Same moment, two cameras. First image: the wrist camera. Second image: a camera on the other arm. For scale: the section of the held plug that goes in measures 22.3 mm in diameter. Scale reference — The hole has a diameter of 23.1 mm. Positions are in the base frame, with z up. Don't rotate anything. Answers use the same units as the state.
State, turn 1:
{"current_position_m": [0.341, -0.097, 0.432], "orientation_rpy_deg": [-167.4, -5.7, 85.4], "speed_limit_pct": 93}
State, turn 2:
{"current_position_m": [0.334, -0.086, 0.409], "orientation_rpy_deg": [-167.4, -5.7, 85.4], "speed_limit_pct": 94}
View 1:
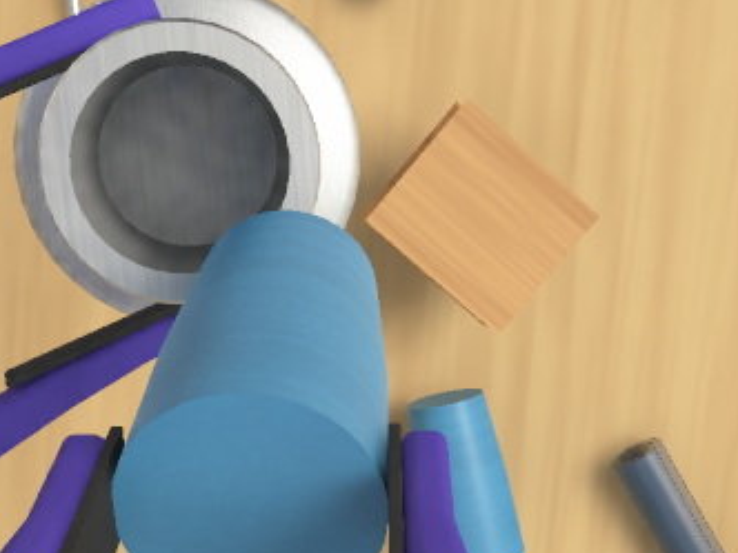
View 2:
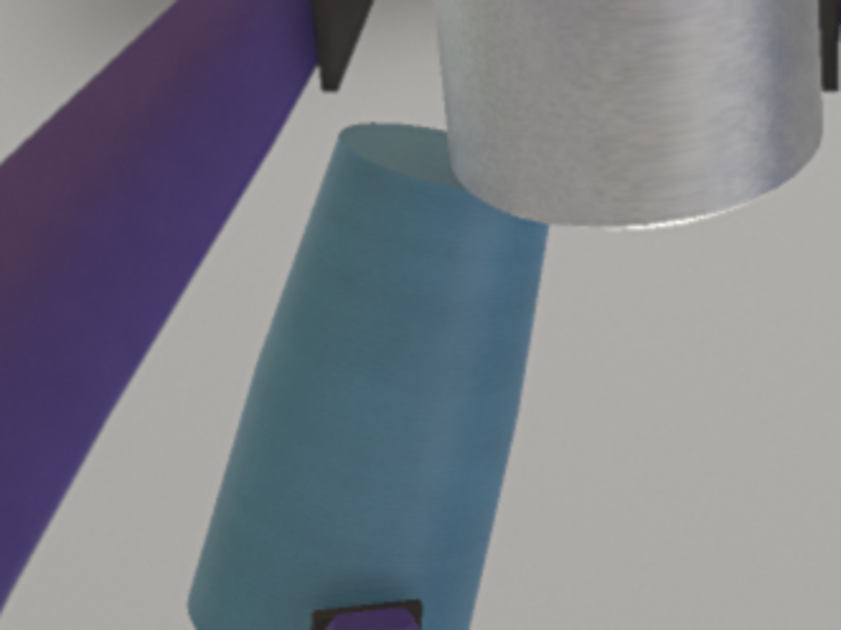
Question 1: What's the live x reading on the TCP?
0.334
